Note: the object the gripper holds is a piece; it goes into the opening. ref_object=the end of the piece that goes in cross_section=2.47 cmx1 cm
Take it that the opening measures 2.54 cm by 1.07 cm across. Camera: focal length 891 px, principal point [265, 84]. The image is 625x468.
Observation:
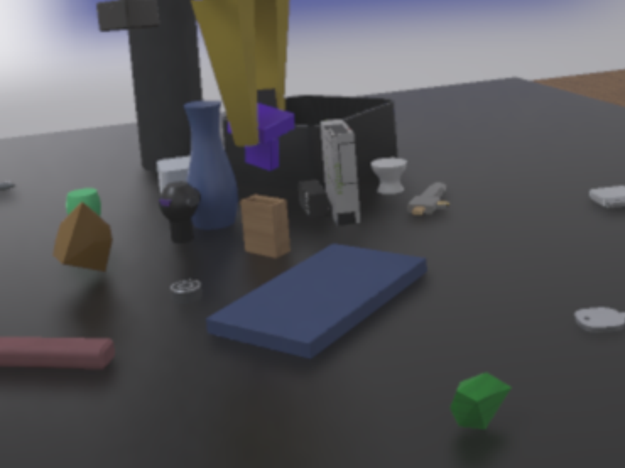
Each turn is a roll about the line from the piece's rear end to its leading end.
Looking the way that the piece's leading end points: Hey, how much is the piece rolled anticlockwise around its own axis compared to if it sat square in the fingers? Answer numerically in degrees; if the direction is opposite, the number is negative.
-15

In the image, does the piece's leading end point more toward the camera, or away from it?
away

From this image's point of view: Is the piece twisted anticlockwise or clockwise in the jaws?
clockwise
